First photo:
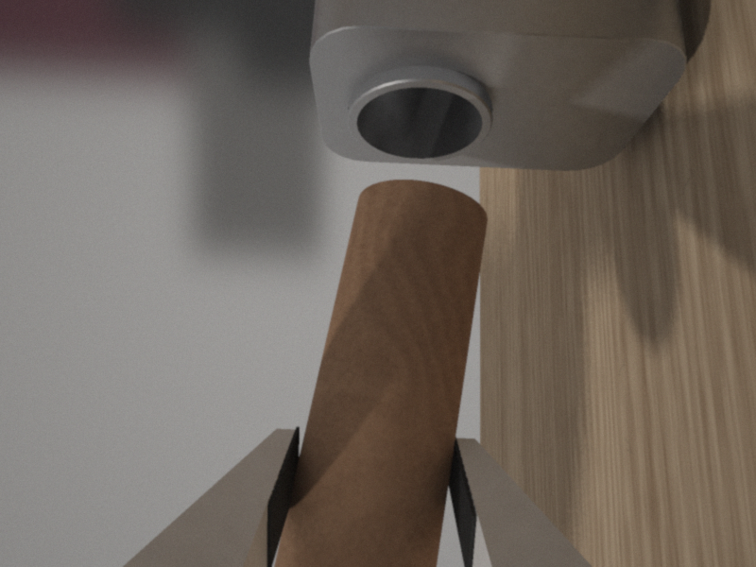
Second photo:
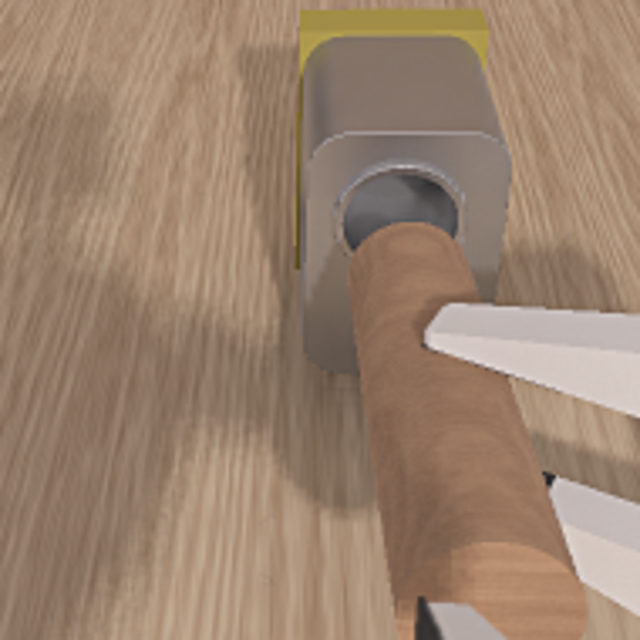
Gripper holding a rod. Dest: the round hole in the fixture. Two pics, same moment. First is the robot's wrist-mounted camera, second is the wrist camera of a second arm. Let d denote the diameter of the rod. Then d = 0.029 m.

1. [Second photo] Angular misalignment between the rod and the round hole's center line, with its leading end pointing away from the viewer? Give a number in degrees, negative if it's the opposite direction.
8

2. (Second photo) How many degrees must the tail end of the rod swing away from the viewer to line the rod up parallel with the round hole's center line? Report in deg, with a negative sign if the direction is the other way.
8

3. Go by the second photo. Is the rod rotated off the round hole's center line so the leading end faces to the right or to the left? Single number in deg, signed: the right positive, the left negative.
-2

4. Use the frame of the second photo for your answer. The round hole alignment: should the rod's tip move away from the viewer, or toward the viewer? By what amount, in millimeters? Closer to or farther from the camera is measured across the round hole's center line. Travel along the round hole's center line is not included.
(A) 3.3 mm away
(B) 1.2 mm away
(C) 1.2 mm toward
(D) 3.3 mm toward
C

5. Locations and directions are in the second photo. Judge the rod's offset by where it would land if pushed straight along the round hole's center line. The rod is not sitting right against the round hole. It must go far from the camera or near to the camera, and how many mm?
Near to the camera, by 1.2 mm.
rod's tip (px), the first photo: [421, 212]
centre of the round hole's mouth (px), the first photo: [419, 126]
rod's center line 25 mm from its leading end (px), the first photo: [401, 319]
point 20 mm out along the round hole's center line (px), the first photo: [416, 204]
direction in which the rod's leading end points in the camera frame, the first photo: [0.19, -0.93, 0.30]
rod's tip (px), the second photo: [407, 276]
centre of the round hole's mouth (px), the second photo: [400, 223]
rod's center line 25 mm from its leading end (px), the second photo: [419, 326]
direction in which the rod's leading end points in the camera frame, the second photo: [0.08, -0.43, 0.90]
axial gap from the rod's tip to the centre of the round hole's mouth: 22.0 mm
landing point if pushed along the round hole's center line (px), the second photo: [400, 227]
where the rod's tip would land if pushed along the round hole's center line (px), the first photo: [424, 126]

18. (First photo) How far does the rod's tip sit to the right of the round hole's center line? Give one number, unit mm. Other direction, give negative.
1.2

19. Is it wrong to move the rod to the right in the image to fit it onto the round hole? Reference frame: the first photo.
Yes
